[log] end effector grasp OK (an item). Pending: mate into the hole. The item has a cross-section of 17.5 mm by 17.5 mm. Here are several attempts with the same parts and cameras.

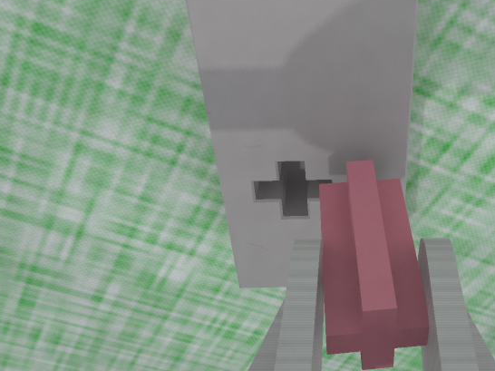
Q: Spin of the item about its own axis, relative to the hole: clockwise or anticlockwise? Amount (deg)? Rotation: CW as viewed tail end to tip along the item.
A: 0.0°
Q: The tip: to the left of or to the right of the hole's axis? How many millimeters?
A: Right, 15 mm
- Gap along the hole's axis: 5 mm

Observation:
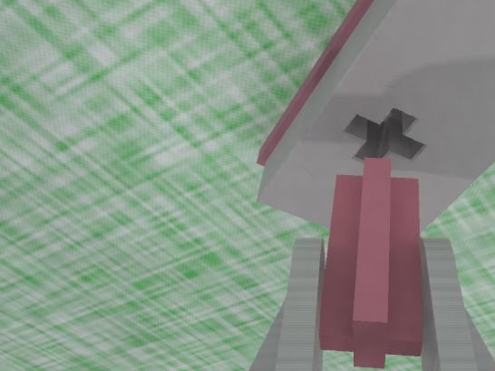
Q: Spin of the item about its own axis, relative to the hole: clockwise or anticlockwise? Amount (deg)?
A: Anticlockwise, 29.1°
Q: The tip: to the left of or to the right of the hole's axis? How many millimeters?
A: Left, 2 mm
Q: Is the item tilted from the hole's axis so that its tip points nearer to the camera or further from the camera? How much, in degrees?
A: Nearer, 3.2°
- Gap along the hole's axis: 11 mm

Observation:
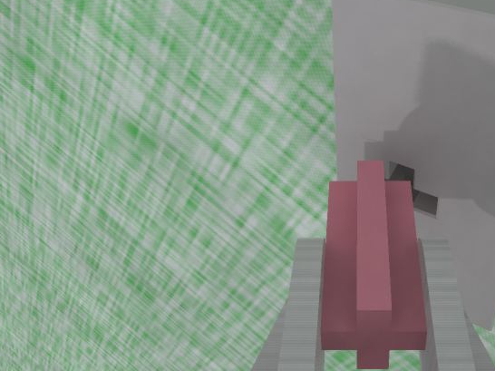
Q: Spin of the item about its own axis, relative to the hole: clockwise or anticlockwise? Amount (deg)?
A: 0.0°
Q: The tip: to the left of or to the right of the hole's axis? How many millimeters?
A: Left, 6 mm
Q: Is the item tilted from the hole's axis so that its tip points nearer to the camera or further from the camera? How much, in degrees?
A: Further, 9.5°
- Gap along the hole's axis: 7 mm

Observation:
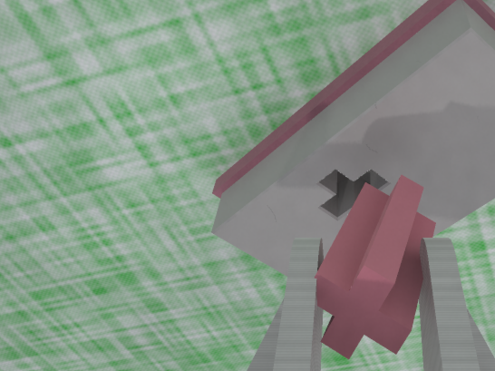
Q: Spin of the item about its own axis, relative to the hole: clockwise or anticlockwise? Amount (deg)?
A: Anticlockwise, 21.7°
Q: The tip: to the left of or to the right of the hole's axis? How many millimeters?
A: Right, 10 mm
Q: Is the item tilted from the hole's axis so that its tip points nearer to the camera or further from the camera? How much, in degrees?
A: Further, 20.1°
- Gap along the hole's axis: 13 mm

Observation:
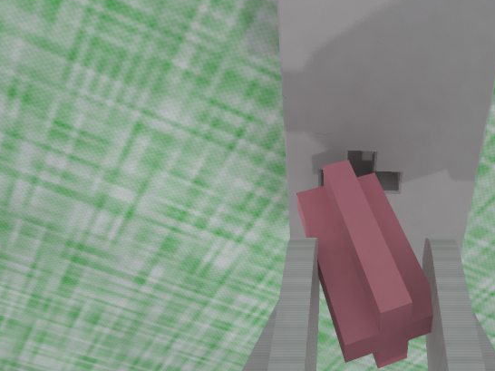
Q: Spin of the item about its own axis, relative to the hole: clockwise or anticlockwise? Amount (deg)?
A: Anticlockwise, 1.7°
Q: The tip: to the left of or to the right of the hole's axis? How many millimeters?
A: Left, 5 mm
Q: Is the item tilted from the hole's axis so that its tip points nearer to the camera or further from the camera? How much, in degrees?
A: Nearer, 0.9°
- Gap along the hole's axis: 5 mm

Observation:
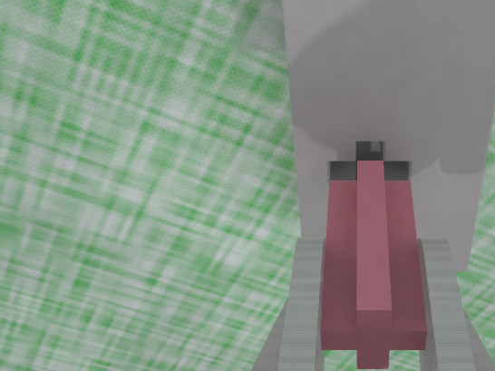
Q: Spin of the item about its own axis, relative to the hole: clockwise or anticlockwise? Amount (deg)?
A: 0.0°
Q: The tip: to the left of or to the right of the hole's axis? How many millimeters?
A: 0 mm
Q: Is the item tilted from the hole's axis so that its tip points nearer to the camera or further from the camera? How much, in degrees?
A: 0.0°
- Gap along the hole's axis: 5 mm

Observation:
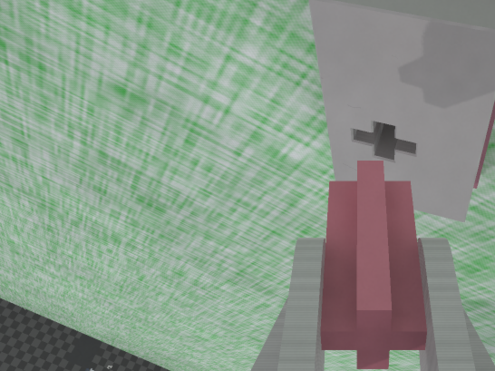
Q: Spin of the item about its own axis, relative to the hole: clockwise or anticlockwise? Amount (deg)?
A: 0.0°
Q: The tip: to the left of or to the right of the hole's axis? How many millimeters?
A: 0 mm
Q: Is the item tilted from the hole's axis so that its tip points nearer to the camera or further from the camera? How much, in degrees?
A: Further, 19.1°
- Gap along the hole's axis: 25 mm

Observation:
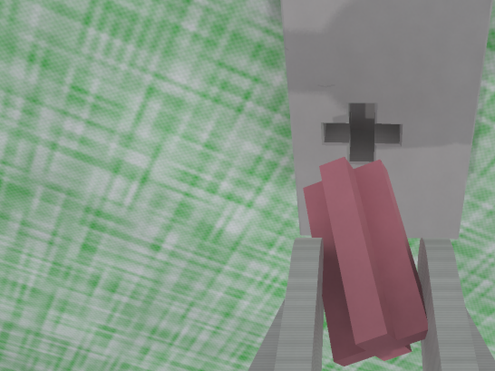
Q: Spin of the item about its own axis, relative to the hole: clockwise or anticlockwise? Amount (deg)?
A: Anticlockwise, 19.6°
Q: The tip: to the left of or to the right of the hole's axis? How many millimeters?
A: Left, 3 mm
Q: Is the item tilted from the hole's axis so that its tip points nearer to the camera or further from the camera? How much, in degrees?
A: Nearer, 15.4°
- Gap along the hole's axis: 14 mm
